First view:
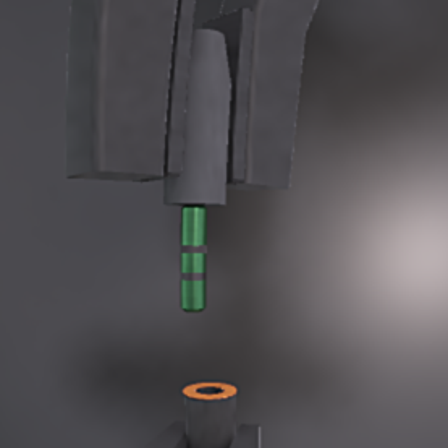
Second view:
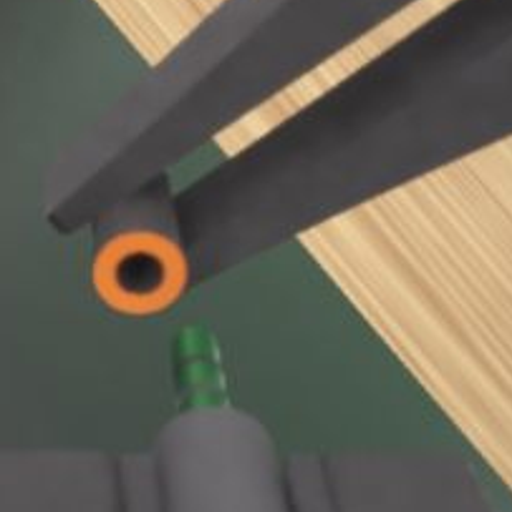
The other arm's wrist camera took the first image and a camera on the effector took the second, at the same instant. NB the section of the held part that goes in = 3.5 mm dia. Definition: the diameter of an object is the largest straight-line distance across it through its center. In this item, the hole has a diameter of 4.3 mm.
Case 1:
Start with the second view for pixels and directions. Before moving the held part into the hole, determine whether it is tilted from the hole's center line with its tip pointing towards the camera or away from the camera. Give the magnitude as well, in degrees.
0 degrees

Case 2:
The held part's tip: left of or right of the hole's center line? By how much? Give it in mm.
Right, 3 mm

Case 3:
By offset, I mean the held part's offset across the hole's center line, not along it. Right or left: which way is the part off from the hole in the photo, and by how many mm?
Right, 3 mm
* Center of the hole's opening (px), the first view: (210, 390)
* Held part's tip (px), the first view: (193, 311)
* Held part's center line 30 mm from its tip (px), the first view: (200, 85)
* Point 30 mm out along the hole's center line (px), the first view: (211, 175)
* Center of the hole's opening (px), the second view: (139, 273)
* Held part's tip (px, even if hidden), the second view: (192, 342)
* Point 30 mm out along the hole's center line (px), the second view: (166, 507)
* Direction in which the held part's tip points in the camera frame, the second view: [0.00, -0.38, 0.92]
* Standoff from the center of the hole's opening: 12 mm
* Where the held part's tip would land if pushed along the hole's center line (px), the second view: (179, 265)
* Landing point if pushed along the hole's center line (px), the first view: (195, 396)
